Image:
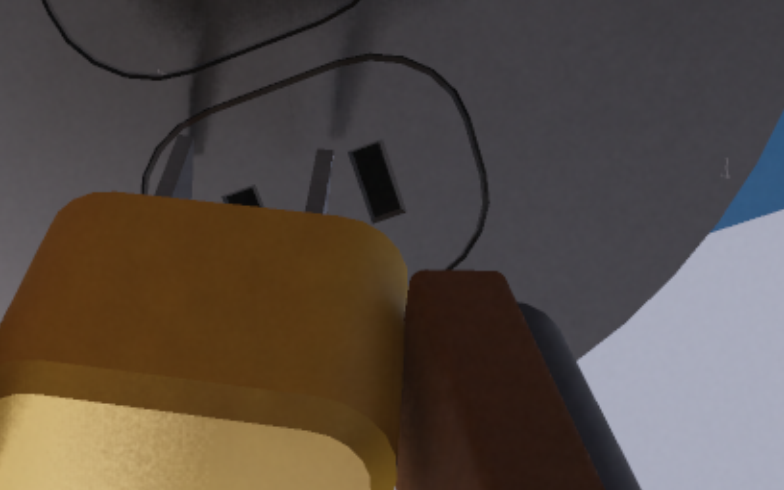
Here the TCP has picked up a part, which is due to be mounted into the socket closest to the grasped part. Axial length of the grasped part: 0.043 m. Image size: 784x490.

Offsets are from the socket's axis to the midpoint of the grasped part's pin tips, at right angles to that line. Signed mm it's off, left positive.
5.0 mm
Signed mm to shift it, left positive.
-5.0 mm
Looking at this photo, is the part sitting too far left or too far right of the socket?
It's sitting too far left.
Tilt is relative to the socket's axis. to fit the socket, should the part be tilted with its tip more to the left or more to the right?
left
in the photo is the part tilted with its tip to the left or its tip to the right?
right
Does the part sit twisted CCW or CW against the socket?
It sits twisted 23° CW.
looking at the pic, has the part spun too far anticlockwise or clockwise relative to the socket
clockwise
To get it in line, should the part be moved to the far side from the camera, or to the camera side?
To the far side from the camera, 6.6 mm.
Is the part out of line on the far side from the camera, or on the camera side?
On the camera side, 6.6 mm.
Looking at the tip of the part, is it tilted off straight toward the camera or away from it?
Toward
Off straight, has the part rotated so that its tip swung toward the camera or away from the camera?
Toward the camera
